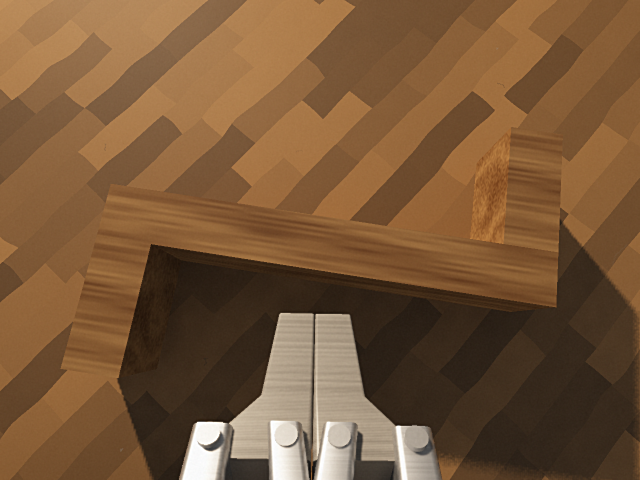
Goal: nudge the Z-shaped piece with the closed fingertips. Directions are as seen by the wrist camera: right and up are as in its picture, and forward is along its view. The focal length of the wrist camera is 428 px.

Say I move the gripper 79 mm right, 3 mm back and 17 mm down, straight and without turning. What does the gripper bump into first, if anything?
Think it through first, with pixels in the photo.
Path of the gripper's tip: (314, 338) to (607, 402)
Height above the table: 15 mm to 15 mm
Nothing is in the way.
Answer: Nothing
